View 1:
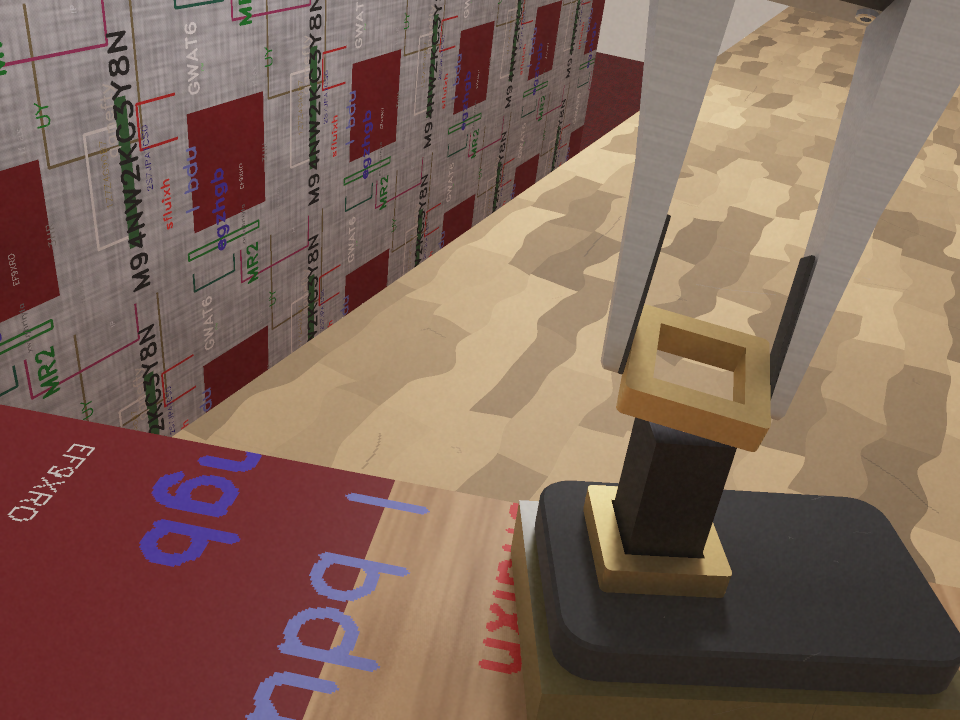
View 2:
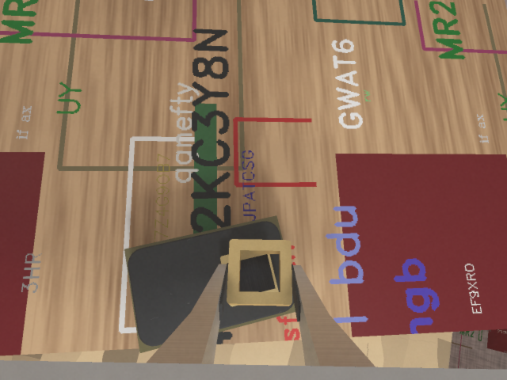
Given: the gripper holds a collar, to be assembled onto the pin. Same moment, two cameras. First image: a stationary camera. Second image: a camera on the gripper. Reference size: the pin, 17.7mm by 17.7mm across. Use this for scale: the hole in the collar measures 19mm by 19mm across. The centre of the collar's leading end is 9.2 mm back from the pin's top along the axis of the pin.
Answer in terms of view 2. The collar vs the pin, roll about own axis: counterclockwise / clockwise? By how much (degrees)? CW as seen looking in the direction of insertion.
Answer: Clockwise, 14.7°
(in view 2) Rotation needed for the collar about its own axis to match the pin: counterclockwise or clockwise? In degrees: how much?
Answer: Counterclockwise, 14.7°
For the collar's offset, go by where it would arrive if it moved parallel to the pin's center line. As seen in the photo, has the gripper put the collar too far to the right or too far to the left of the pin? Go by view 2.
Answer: It has put it too far to the right.
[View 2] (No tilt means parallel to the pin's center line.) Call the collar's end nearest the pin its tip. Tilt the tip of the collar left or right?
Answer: Left
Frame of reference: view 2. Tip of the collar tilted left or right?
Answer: Right
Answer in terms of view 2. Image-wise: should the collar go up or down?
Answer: Down
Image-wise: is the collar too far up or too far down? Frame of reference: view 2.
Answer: Too far up
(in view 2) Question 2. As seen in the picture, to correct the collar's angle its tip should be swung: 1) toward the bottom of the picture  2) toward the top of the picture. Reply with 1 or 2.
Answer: 2
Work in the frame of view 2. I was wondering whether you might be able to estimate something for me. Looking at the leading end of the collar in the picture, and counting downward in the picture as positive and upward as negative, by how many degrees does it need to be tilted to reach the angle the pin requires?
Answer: -8.8°
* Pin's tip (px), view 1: (687,421)
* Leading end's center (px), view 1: (689,387)
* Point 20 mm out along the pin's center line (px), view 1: (709,343)
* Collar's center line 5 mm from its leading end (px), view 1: (697,370)
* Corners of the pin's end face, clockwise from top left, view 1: (640,395), (715,401), (737,448), (656,442)
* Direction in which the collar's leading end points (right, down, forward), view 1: [-0.17, 0.73, 0.66]
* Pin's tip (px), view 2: (254,275)
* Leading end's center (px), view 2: (259,273)
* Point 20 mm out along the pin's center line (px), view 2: (258,274)
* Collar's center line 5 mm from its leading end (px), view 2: (259,271)
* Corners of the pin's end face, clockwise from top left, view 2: (233,261), (267,254), (275,288), (241,297)
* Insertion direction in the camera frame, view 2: [-0.10, 0.25, 0.96]
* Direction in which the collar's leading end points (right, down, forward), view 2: [0.00, 0.39, 0.92]
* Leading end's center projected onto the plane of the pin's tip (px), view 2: (257,273)
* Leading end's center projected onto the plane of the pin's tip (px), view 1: (679,421)
